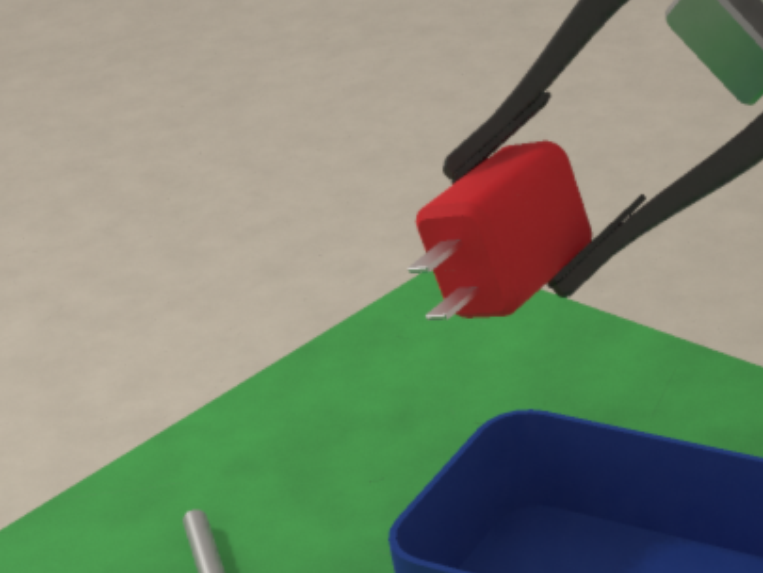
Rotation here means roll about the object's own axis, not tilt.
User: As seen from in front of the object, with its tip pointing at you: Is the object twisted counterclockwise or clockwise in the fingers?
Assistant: clockwise
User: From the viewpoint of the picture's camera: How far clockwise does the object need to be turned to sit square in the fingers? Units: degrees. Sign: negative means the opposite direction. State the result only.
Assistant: -32
